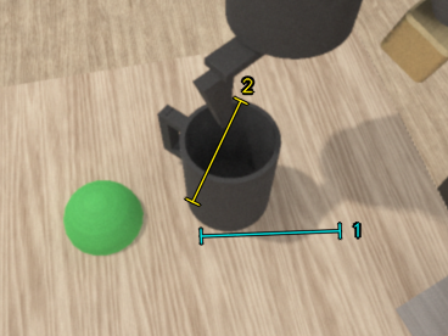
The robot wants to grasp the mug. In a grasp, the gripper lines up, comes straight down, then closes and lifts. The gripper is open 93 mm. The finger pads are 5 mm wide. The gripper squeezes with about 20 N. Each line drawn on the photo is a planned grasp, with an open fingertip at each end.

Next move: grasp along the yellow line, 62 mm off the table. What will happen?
It's held firmly, and lifts cleanly.
